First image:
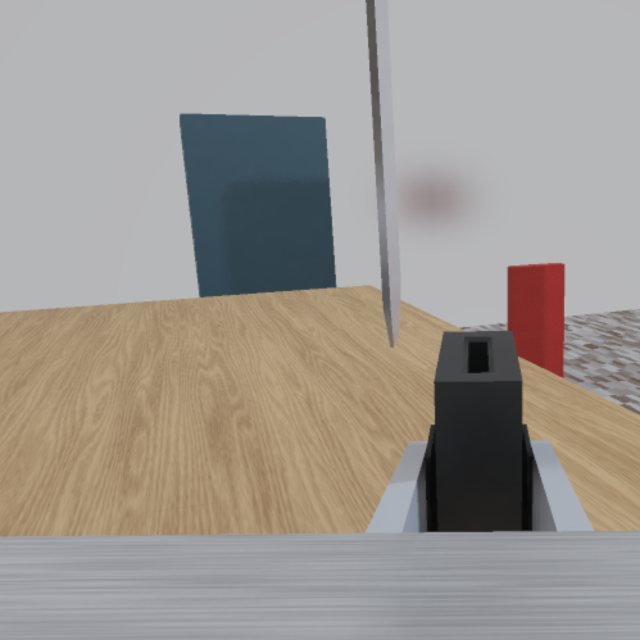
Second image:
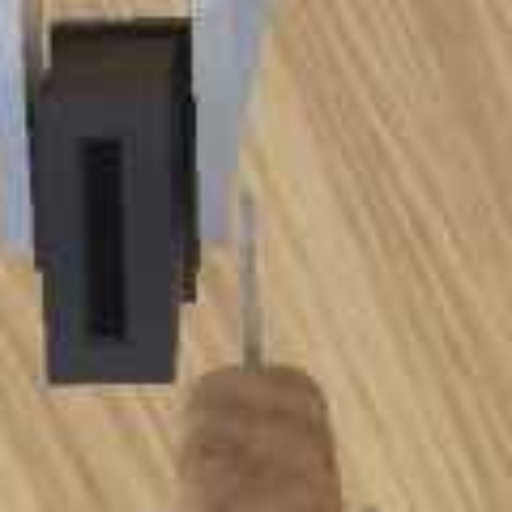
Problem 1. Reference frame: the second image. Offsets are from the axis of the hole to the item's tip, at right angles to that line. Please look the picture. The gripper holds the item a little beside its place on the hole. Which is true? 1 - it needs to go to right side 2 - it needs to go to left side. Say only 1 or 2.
2

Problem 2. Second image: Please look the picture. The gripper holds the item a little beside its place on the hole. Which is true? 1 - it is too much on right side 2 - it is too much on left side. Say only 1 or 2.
1

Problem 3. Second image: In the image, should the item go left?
Yes

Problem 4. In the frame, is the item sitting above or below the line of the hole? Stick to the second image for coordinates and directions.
Below

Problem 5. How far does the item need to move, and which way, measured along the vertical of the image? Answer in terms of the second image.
1.5 mm toward the top

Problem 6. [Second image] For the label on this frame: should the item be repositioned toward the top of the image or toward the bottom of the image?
Top
